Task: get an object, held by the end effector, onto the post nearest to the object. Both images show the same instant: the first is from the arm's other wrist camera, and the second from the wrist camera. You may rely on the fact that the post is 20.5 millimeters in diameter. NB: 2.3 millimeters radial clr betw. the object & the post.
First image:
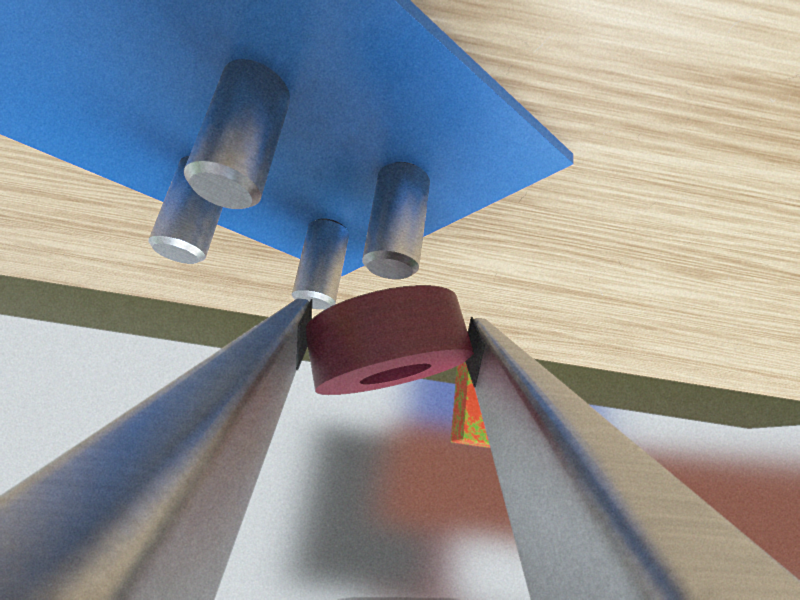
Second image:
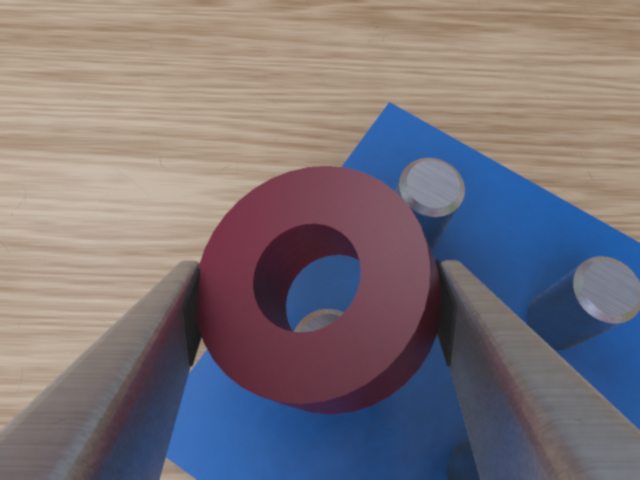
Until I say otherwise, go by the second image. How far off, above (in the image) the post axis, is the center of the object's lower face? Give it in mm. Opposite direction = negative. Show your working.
Leading end at [332, 302], post at [329, 343]
Gap along the axis ≈ 15.6 mm
Pushed straight on, it lands at [328, 317]
Its miss has a component of 25.4 px up in the image
Scale that way ≈ 3.58 px/mm
Offset = 25.4 / 3.58 = 7.1 mm
Final answer: 7.1
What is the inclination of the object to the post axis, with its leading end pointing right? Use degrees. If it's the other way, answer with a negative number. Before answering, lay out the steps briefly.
Leading end at [332, 302]
20 mm back along its center line: [307, 277]
If it were straight, that would be at [339, 276]
The difference has a component of 32.0 px left
At about 4.49 px/mm, that's 32.0 / 4.49 = 7.1 mm
Its tail end leans asin(7.1 / 20) = 21° that way, so its leading end points right
Final answer: 21
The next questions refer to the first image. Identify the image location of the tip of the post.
[389, 269]
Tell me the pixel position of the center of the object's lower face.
[382, 316]
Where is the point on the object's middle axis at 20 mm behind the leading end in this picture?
[395, 371]
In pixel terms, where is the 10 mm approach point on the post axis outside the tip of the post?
[385, 295]
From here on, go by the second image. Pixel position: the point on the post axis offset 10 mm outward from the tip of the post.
[331, 334]
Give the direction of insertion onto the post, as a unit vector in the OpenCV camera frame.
[-0.05, 0.38, 0.92]
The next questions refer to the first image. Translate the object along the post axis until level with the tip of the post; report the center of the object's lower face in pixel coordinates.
[388, 277]
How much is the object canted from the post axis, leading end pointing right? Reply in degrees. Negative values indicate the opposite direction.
-21
